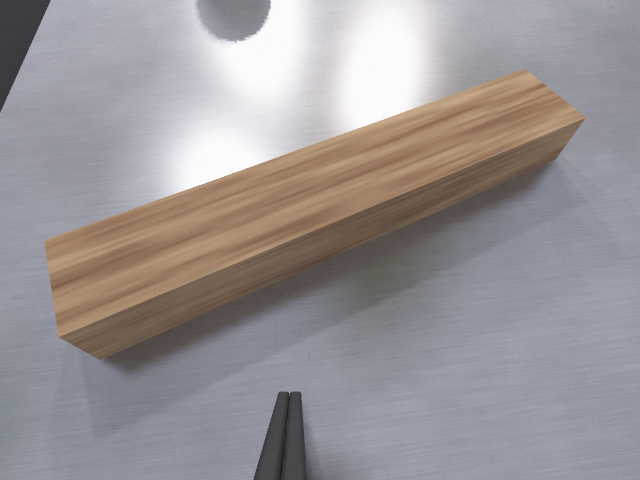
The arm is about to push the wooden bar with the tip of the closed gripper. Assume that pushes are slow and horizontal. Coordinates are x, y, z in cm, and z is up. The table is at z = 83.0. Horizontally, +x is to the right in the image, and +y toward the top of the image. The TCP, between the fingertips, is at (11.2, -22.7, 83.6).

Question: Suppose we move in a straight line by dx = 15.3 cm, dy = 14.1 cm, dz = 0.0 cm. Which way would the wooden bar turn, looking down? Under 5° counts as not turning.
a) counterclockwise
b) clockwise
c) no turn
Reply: c
